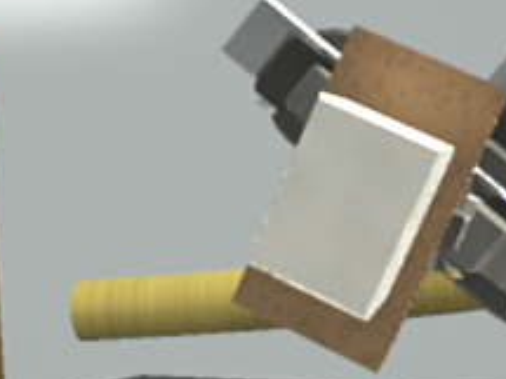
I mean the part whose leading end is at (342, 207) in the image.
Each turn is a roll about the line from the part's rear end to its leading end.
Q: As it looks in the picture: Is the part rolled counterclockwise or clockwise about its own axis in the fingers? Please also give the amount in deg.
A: counterclockwise, 16 deg
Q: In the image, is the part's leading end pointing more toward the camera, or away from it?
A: toward
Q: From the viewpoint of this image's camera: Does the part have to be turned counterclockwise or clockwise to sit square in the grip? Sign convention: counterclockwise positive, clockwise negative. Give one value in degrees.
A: -16
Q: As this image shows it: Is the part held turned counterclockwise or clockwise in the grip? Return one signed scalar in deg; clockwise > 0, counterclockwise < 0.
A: -16
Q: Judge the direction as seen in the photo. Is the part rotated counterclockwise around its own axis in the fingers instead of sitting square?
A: yes
